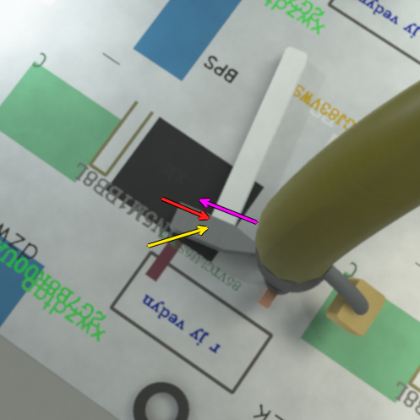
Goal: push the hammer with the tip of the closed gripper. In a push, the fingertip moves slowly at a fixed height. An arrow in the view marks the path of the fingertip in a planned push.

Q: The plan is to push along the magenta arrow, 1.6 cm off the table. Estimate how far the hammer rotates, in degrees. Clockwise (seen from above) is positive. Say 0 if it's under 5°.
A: -27
